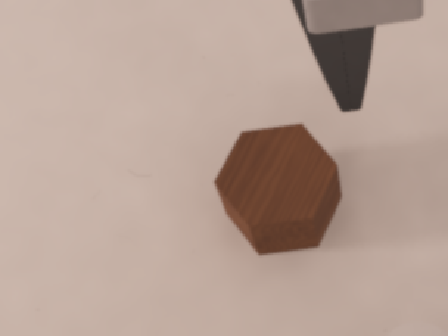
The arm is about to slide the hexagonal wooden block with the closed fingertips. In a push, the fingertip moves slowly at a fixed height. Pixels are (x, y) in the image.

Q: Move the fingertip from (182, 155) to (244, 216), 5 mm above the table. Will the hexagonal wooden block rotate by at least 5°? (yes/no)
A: yes
